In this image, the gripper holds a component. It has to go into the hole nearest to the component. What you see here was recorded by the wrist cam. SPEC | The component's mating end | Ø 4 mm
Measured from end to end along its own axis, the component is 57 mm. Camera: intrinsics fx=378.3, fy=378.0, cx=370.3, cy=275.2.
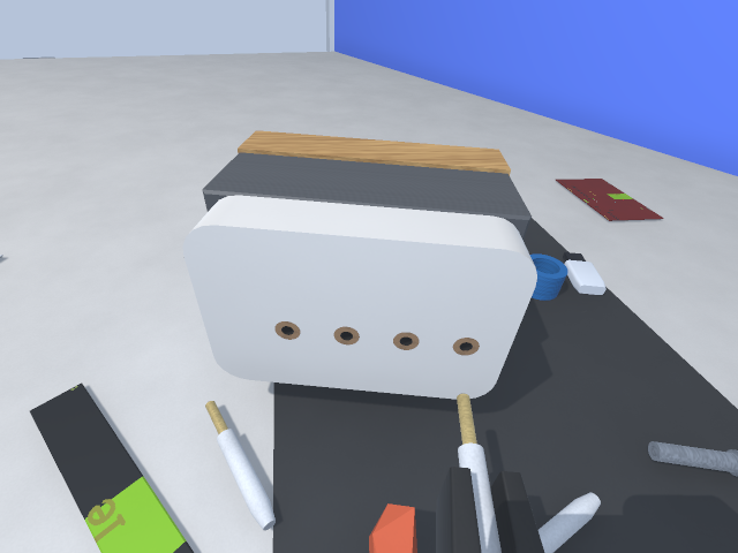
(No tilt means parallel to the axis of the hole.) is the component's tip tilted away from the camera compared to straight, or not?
yes
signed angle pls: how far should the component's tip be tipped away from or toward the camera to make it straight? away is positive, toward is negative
-2°
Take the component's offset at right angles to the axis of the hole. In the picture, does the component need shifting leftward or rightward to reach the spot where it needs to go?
It needs shifting rightward.
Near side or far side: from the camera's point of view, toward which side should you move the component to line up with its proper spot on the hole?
Near side
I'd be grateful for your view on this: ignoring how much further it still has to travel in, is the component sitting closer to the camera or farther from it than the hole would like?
farther
